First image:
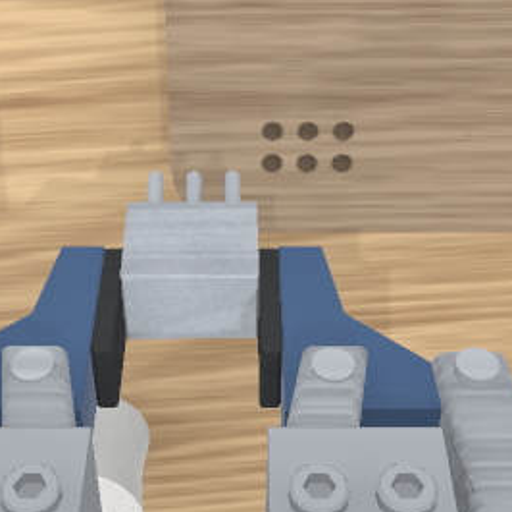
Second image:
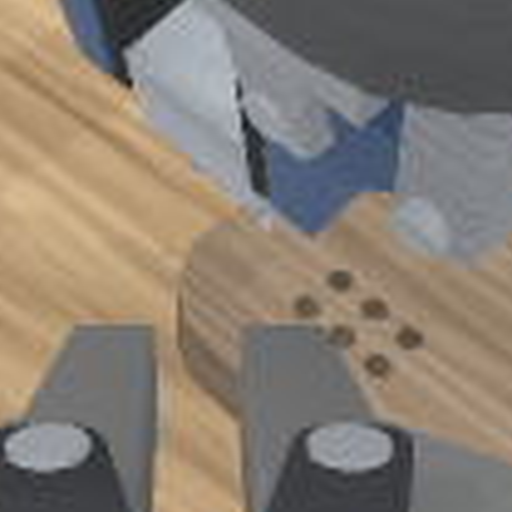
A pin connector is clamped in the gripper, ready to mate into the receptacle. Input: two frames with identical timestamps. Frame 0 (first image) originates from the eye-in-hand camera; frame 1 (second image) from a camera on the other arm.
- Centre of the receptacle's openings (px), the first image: (307, 148)
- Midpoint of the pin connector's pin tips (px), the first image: (194, 191)
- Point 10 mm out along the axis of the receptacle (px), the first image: (311, 181)
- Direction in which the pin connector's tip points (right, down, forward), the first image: [-0.01, -0.65, 0.76]
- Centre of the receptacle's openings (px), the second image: (358, 321)
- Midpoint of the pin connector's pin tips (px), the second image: (250, 177)
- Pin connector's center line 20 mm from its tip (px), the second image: (228, 69)
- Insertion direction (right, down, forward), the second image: [-0.01, 0.59, 0.81]
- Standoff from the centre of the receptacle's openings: 11 mm
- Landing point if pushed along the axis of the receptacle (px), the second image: (246, 239)
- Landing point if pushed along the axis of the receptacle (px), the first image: (197, 155)
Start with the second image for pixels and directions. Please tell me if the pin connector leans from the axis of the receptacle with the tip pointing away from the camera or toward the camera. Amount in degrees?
Away, 10°
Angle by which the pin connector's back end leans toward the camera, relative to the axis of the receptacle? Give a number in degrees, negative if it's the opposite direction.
10
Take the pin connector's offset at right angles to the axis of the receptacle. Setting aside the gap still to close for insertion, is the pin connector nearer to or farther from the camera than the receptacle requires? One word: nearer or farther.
farther
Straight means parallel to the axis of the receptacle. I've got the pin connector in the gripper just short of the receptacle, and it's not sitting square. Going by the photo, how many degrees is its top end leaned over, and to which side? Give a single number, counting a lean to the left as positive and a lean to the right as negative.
7°
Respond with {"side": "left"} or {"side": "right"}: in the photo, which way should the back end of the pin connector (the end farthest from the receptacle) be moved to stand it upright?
{"side": "right"}
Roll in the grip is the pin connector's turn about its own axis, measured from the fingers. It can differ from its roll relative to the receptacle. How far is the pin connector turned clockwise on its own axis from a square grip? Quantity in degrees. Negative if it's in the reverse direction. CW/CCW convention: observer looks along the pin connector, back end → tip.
0
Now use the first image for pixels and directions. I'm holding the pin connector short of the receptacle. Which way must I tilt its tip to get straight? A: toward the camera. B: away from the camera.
B
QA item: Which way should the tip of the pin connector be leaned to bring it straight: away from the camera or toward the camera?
The tip should be leaned 13° away from the camera.
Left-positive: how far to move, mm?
-16 mm
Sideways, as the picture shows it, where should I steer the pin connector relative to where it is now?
Further right
